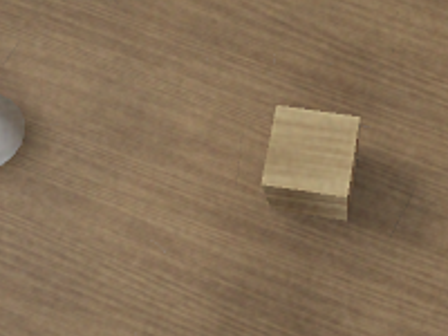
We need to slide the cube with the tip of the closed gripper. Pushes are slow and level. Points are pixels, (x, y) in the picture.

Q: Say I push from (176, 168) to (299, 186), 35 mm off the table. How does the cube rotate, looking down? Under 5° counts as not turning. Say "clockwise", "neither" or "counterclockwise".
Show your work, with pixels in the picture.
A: In the picture, it goes mostly right.
The center of mass is at (313, 165). Projected to the push's height, it's at (311, 154).
The push's line passes below the center of mass.
Pushing right, below the center of mass, turns it counterclockwise.
Answer: counterclockwise
